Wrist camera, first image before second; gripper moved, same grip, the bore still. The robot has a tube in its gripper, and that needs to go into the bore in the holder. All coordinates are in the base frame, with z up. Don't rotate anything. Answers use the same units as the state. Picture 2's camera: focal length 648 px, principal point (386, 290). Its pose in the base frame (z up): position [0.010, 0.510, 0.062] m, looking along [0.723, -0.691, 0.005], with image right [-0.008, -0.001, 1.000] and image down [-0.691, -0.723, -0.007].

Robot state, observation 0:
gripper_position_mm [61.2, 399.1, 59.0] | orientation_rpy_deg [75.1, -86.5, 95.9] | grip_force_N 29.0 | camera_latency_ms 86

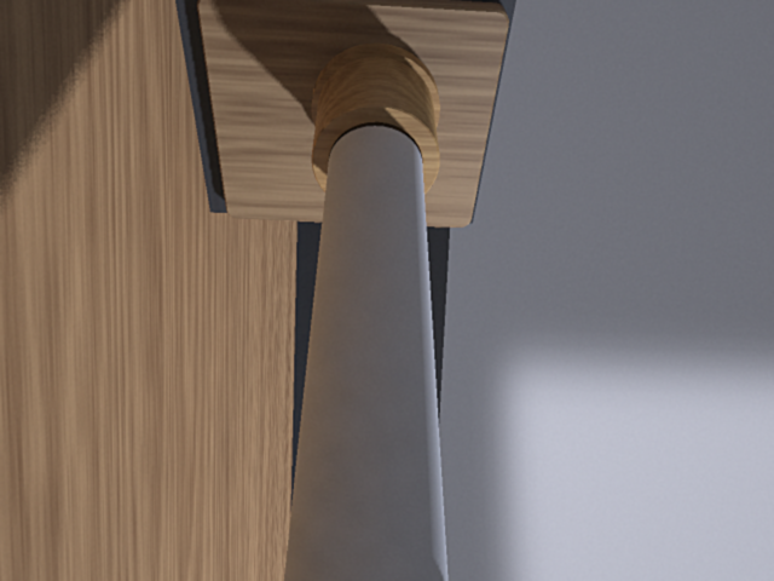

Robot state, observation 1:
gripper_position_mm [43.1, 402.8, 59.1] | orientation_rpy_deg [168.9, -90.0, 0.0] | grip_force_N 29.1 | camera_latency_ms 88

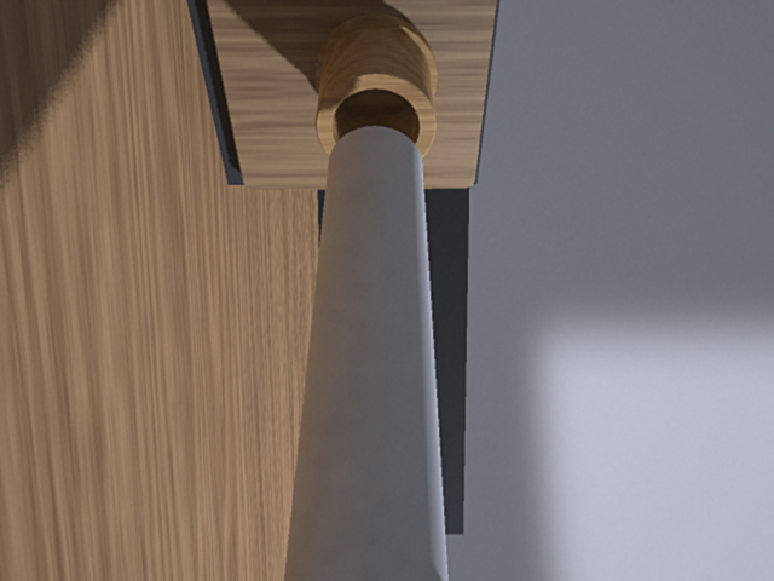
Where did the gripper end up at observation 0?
[61.2, 399.1, 59.0]

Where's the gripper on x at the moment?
43.1

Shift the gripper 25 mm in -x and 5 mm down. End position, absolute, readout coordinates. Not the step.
[18.1, 402.8, 54.1]

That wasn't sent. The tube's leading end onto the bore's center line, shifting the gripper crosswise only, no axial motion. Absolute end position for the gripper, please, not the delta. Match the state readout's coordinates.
[43.1, 402.8, 59.1]
